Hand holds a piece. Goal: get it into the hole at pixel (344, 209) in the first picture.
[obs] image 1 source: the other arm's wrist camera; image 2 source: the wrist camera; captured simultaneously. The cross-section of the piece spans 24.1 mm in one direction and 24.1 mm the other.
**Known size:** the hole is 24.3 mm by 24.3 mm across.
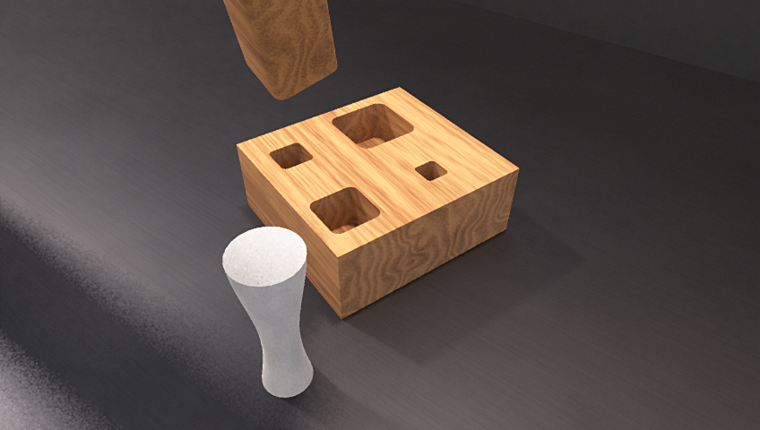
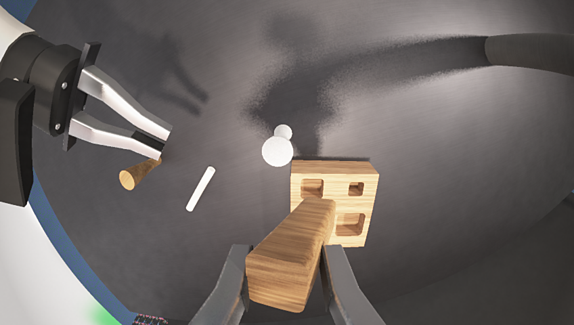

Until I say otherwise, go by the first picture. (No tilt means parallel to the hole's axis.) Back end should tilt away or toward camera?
away

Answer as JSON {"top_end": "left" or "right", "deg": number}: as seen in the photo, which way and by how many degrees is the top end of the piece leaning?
{"top_end": "left", "deg": 5}

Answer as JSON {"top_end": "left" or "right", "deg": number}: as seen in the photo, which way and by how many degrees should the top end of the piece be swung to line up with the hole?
{"top_end": "right", "deg": 5}

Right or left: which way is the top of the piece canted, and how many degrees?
Left, 5 degrees

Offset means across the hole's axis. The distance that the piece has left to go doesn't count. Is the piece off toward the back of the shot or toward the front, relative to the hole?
Toward the front

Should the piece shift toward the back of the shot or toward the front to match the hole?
Toward the back

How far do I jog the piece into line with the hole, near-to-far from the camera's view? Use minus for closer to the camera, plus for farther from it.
+7.9 mm

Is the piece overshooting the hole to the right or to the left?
left

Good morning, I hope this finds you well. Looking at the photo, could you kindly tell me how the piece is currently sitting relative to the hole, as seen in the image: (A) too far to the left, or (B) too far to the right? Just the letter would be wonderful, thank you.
A

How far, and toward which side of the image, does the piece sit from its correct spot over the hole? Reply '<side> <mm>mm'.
left 15.6mm
